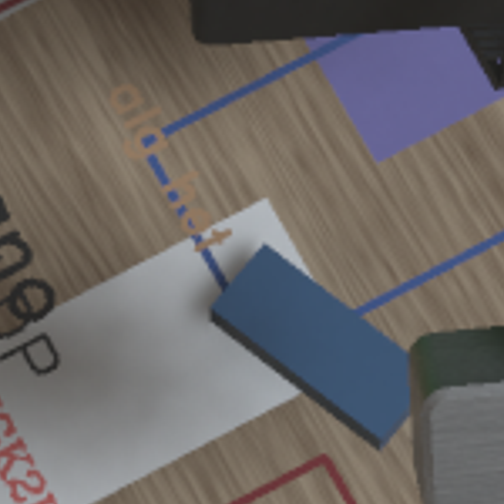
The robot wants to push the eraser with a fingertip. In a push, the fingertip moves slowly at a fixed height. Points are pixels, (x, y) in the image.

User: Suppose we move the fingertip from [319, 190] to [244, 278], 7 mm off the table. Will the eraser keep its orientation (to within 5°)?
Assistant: No
